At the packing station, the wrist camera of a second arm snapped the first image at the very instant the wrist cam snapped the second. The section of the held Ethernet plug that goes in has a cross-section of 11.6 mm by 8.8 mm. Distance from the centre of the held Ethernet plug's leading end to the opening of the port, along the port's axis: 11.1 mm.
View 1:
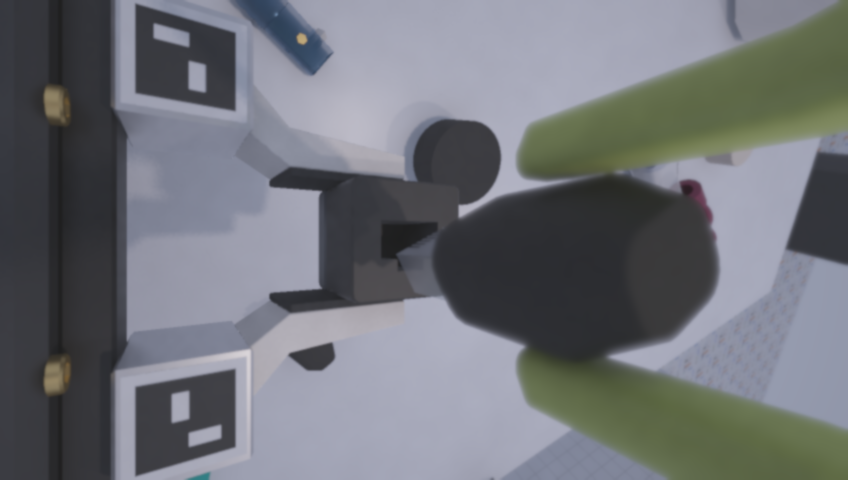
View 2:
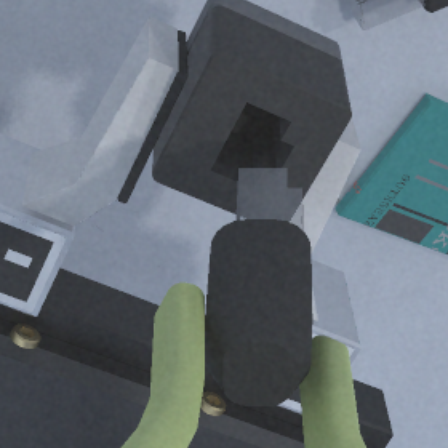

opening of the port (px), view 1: (410, 240)
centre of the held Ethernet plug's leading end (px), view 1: (435, 255)
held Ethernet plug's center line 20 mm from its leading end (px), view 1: (520, 259)
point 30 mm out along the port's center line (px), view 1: (534, 240)
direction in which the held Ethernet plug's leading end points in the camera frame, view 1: [-0.44, 0.02, 0.90]
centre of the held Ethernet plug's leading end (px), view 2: (262, 202)
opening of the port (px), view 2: (250, 146)
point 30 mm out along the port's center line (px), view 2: (256, 261)
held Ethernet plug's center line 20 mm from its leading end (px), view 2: (260, 291)
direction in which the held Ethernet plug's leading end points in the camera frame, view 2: [0.04, -0.68, 0.74]
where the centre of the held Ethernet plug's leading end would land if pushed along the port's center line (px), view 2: (260, 162)
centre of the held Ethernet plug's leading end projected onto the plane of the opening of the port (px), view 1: (402, 253)
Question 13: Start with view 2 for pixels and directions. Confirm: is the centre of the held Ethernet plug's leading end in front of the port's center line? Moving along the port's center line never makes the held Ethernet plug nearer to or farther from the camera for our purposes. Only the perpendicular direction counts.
no
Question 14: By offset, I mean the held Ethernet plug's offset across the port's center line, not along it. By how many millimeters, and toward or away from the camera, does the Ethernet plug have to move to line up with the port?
2.7 mm toward the camera.
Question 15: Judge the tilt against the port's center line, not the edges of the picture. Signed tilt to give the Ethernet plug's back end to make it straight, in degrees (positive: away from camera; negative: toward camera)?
-4°
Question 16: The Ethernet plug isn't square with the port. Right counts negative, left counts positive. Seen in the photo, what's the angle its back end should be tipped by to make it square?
-3°
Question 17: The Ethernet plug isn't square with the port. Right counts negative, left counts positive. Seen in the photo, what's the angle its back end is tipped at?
3°
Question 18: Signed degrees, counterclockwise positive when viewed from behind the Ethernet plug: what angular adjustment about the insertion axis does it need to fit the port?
-27
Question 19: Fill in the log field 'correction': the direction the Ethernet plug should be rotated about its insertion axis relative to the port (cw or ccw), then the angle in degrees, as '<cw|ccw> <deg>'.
cw 27
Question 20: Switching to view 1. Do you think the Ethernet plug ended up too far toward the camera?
Yes
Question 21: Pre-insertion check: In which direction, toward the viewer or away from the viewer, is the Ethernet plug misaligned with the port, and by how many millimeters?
Toward the viewer, 1.6 mm
